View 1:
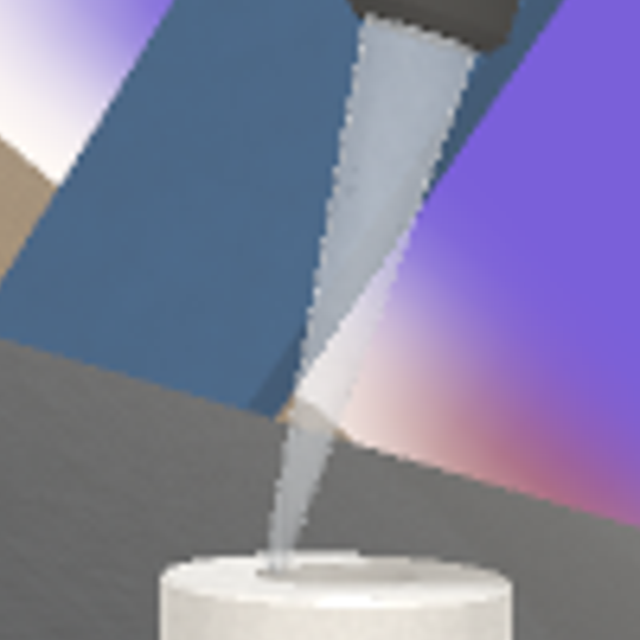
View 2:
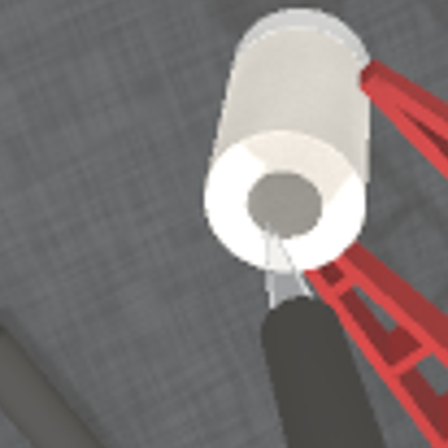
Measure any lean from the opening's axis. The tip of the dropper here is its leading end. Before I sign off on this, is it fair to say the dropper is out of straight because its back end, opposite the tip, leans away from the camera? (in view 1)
No
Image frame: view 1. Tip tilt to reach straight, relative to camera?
2° toward the camera.
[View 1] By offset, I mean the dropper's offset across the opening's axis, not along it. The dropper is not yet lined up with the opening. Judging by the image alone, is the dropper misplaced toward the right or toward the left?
Toward the left
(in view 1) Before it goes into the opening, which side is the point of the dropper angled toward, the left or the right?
It's angled toward the left.
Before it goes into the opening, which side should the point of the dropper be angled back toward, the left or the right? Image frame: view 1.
It should be angled back toward the right.
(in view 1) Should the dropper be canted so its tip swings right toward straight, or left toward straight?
Right
